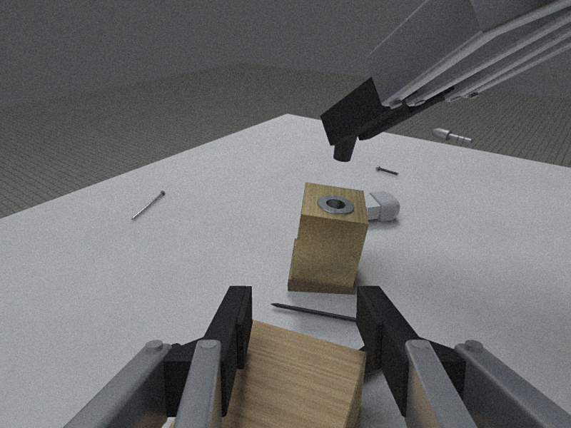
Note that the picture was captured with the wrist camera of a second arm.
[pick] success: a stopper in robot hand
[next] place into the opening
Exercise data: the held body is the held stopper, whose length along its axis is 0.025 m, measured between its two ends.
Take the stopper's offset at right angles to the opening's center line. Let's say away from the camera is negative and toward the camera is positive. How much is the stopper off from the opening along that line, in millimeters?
+2.6 mm

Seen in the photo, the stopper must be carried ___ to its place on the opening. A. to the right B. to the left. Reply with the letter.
A

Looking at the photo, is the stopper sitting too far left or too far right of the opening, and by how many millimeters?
Too far left, 1.8 mm

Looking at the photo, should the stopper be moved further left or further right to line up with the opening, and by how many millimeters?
Further right, 1.8 mm
